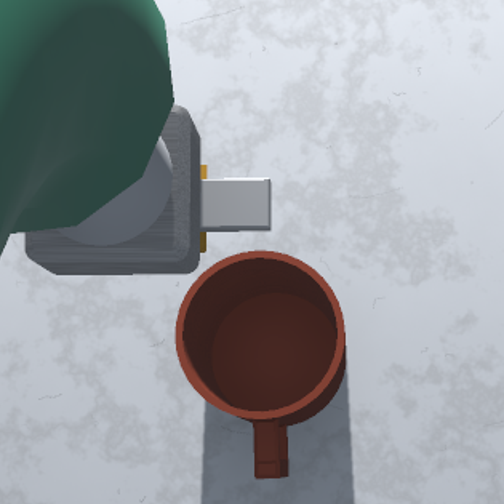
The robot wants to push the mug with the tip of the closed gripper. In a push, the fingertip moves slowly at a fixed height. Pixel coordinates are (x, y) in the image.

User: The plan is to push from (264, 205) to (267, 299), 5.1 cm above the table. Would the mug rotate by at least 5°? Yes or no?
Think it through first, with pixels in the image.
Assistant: In the image, it goes mostly down.
The center of mass is at (270, 359).
The push's line passes through the center of mass.
Pushing down, through the center of mass, slides it with almost no turn.
Answer: No
